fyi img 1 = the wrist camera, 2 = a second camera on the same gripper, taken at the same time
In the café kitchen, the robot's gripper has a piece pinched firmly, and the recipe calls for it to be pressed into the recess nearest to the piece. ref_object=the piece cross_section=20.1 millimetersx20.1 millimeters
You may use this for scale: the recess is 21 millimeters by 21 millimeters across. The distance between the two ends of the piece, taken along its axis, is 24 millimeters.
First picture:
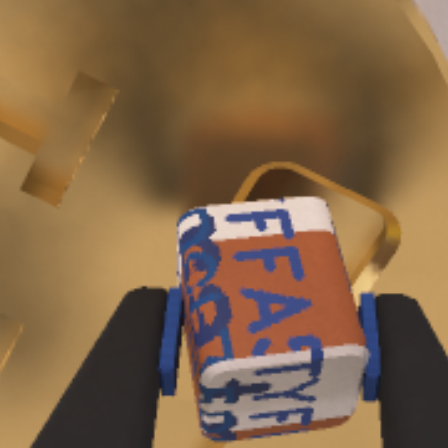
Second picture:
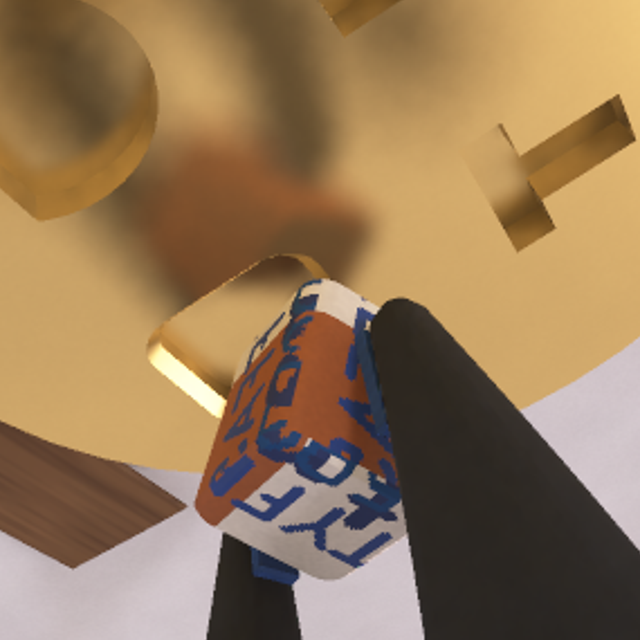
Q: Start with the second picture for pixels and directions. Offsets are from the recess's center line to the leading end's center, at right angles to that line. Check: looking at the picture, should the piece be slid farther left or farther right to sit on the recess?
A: Farther left

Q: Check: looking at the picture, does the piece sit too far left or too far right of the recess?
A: Too far right

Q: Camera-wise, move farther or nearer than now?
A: Farther

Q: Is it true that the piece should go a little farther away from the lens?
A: Yes

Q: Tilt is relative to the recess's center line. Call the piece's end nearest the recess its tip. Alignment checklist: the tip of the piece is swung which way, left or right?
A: right

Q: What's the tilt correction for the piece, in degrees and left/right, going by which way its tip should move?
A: 23° left

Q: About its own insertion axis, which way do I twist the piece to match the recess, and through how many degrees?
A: Clockwise, through 28 degrees.

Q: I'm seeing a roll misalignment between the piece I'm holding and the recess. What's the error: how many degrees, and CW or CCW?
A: 28° CCW

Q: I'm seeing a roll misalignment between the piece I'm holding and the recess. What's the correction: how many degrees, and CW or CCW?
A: 28° CW

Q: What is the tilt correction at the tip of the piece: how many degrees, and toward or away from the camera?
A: 9° toward the camera

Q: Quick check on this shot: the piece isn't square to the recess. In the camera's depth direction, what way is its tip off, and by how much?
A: Away from the camera, 9°
